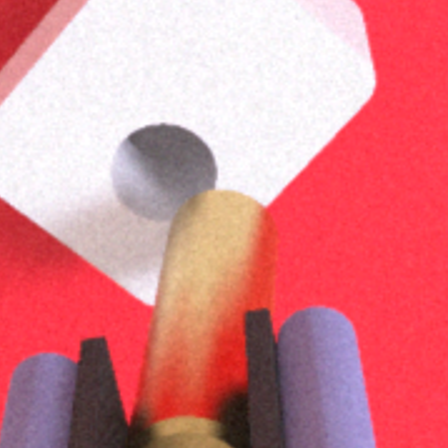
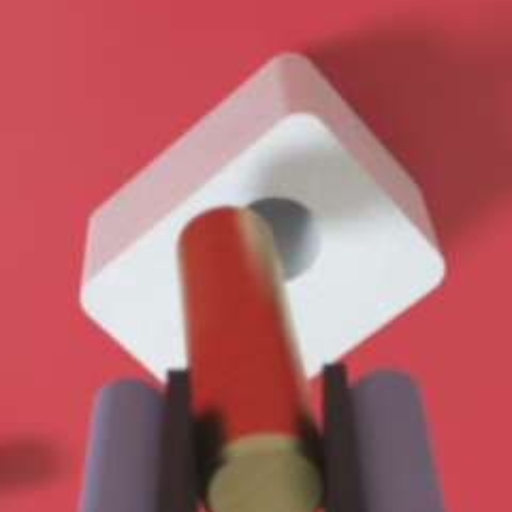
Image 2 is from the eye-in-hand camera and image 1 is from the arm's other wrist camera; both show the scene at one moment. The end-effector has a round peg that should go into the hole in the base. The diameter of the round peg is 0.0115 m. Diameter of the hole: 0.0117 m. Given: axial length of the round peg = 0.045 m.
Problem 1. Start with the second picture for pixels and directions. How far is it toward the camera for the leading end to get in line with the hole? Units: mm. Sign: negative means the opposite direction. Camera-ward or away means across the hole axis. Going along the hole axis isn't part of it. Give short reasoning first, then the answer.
The second picture: leading end at (225, 248), hole at (273, 241)
The first picture: leading end at (223, 235), hole at (163, 173)
Let g be the gap along the axis, d the offset away from the second picture's camera, and s the offset to the right in the second picture
s ≈ -5.7 mm
In the second picture it looks 0.1 mm out along the axis: 0.46 g + 0.88 d + 0.03 s = 0.1
In the first picture it looks 5.8 mm out along the axis: 0.4 g - 0.86 d + 0.31 s = 5.8
Solving: g = 9.2 mm, d = -4.5 mm
Answer: -4.5
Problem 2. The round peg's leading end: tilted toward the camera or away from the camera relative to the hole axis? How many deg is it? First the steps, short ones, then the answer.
If it were straight, the round peg would be seen about 28° from end-on
It's seen about 28° from end-on
Its rear end leans 28 - 28 = 0°
Answer: 0°
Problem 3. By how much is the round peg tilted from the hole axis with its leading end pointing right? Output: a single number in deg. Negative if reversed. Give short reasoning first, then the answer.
Leading end at (225, 248)
30 mm back along its center line: (249, 397)
If it were straight, that would be at (233, 397)
The difference has a component of 16.7 px right
At about 10.55 px/mm, that's 16.7 / 10.55 = 1.6 mm
Its rear end leans asin(1.6 / 30) = 3° that way, so its leading end points left
Answer: -3
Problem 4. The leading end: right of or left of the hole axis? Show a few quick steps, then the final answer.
Leading end at (225, 248), hole at (273, 241)
Gap along the axis ≈ 9.1 mm
Pushed straight in, it lands at (223, 211)
Its miss has a component of 48.0 px left
Scale that way ≈ 8.37 px/mm
Offset = 48.0 / 8.37 = 5.7 mm
Answer: left
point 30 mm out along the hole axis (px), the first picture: (150, 304)
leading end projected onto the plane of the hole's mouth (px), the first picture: (224, 199)
